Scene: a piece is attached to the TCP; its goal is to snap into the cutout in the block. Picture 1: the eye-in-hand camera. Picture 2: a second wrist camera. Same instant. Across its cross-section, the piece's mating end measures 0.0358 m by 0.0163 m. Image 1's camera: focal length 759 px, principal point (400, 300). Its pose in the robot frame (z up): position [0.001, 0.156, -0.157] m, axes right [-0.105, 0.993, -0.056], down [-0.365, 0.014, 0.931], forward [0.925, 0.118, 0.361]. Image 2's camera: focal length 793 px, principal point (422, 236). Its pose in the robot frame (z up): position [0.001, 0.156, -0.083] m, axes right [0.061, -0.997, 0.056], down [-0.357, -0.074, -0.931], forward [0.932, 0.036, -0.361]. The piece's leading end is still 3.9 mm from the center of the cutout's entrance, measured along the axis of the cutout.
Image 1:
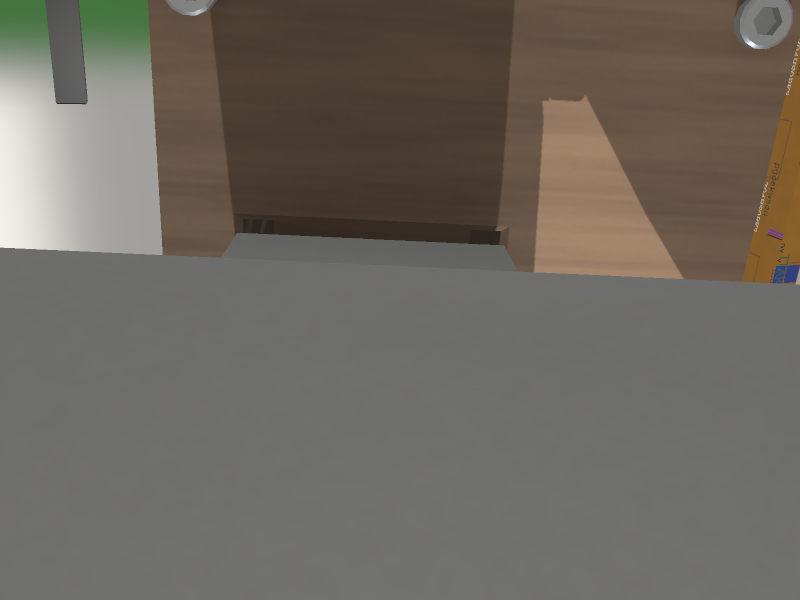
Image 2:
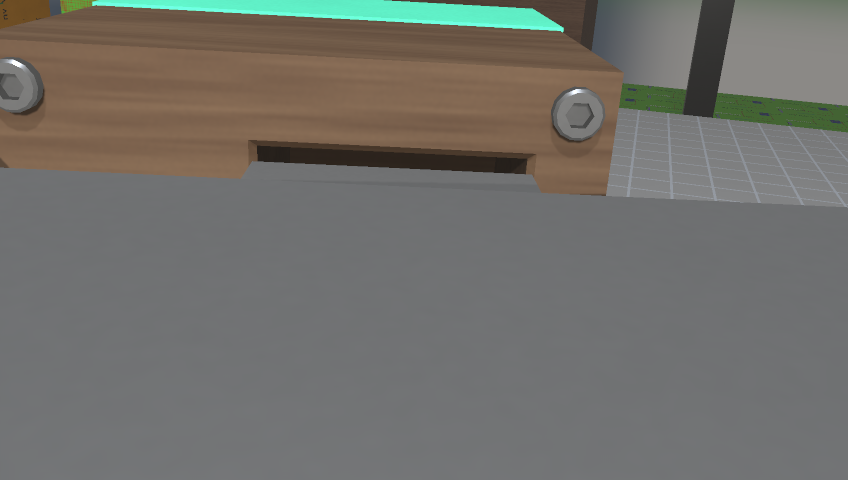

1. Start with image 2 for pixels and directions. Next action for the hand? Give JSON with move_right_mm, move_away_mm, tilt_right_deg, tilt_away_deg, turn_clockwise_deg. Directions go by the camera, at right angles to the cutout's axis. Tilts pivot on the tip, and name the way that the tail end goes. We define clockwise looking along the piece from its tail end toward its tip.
{"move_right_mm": -0.1, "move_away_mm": -0.1, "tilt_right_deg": 0, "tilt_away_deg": 0, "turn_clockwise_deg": 0}
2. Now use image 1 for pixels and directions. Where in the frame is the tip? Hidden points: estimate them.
(369, 292)
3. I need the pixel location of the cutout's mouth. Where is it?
(370, 283)
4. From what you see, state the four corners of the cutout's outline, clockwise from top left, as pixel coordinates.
(241, 220), (501, 233), (490, 342), (243, 332)
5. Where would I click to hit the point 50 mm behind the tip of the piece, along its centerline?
(359, 519)
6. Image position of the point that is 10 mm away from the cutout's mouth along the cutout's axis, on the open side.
(369, 309)
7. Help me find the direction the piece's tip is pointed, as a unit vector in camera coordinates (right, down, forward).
[-0.02, -0.36, 0.93]
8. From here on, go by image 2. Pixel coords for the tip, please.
(390, 224)
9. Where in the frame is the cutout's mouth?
(390, 213)
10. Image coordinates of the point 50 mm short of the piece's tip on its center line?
(380, 458)
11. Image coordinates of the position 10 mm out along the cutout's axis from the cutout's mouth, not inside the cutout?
(389, 240)
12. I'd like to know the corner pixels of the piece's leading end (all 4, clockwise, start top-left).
(263, 168), (520, 180), (510, 277), (265, 266)
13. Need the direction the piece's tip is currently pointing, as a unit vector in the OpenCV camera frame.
[-0.02, -0.36, 0.93]
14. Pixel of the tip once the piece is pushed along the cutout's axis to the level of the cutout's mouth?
(391, 214)
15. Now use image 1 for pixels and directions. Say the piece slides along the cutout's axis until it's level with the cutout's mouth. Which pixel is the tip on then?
(369, 283)
